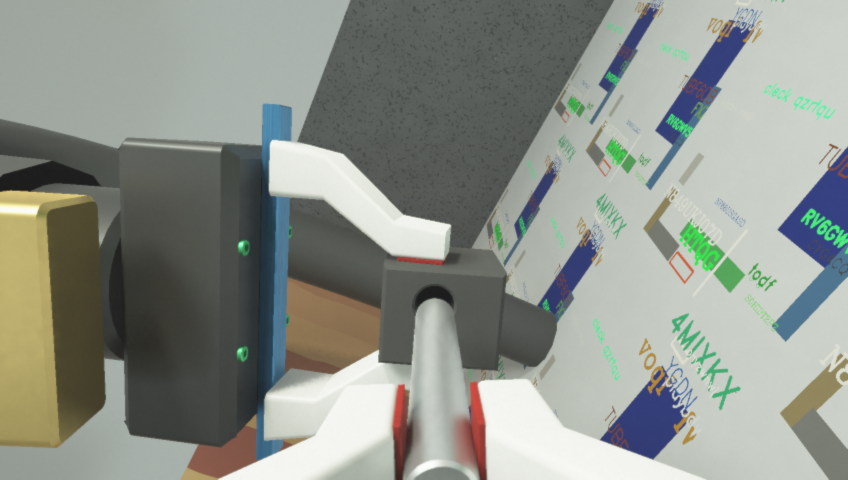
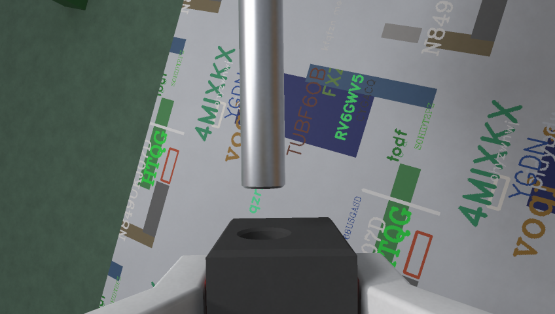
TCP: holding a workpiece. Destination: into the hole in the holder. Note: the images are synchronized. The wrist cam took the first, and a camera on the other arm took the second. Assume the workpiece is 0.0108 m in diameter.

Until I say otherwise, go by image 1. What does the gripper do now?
It's lined up and straight, so slide it straight in.
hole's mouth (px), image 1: [434, 305]
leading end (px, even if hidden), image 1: [434, 316]
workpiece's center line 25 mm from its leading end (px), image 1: [436, 347]
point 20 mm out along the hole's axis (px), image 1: [435, 325]
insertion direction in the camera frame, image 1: [0.01, -0.17, 0.99]
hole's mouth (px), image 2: [264, 233]
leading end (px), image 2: [263, 186]
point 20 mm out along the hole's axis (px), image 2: [262, 152]
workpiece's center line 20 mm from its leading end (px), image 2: [262, 105]
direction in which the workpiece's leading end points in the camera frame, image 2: [0.01, 1.00, 0.04]
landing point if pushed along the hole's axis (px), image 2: [264, 233]
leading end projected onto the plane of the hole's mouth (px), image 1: [434, 305]
